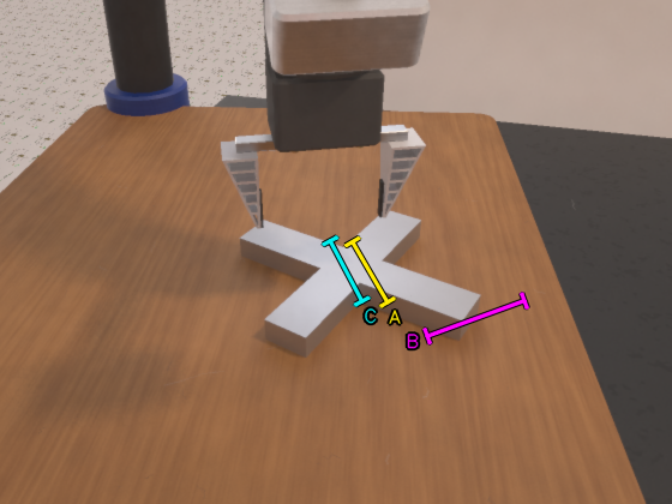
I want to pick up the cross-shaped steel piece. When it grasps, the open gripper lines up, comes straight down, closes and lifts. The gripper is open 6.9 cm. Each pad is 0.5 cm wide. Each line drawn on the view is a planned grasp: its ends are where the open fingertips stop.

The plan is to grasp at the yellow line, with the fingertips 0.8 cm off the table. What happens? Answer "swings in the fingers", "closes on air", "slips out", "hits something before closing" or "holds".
hits something before closing
